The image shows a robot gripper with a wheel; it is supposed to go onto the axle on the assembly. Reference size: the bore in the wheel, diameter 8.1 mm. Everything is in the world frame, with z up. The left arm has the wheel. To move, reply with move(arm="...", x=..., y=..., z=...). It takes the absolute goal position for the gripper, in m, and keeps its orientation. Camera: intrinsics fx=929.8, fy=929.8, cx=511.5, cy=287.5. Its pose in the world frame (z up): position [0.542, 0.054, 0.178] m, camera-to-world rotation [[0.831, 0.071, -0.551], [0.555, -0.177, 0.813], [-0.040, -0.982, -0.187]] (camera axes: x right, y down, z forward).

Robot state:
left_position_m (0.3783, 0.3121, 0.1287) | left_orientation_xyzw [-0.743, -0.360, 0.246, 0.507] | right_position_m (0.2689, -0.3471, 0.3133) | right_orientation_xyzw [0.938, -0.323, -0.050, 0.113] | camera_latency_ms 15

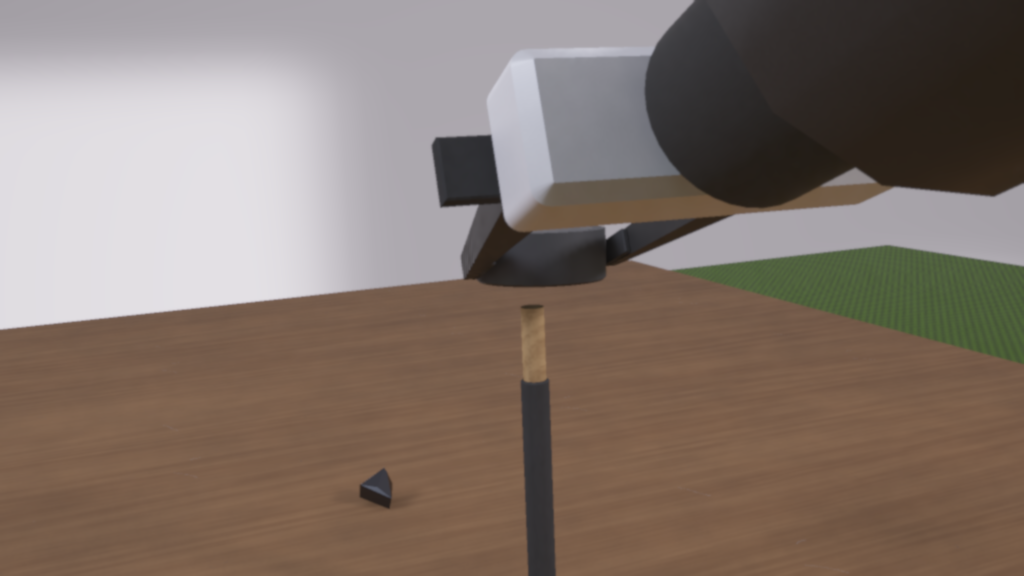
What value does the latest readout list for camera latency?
15 ms
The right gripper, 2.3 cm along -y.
move(arm="right", x=0.2689, y=-0.3701, z=0.3133)
